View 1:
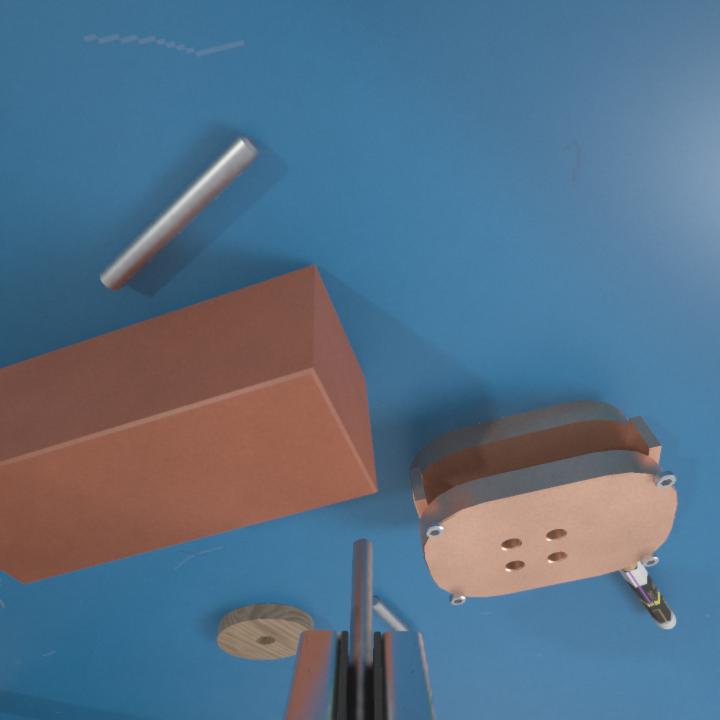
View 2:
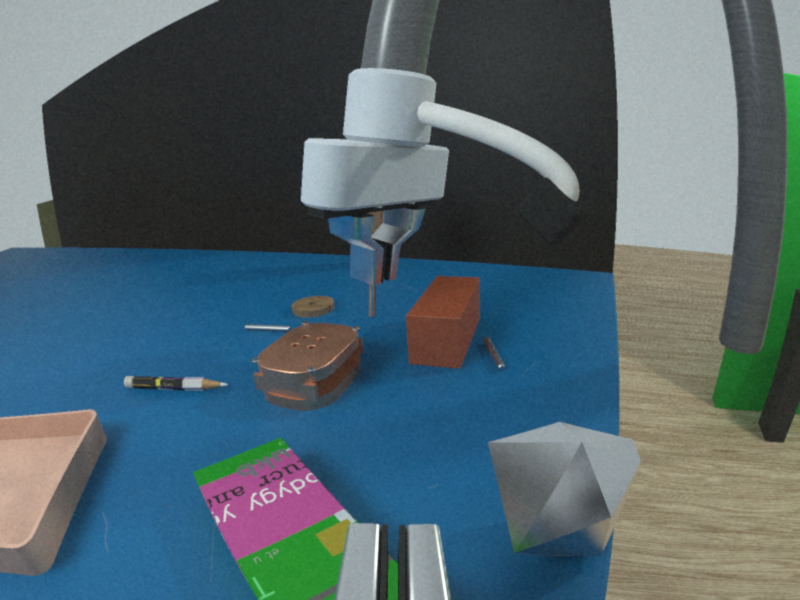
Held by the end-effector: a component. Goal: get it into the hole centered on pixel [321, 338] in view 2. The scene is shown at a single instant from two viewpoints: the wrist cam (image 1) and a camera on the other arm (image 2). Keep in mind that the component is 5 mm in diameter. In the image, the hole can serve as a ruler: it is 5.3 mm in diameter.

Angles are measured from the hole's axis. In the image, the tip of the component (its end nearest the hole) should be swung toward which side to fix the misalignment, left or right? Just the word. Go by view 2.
right
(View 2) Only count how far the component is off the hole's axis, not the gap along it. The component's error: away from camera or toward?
Away from the camera.
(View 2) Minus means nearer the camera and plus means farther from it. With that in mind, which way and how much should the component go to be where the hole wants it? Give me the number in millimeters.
-22.7 mm
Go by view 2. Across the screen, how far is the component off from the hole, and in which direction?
35.9 mm to the right
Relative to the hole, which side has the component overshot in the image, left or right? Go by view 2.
Right
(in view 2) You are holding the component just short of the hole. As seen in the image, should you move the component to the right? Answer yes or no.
No
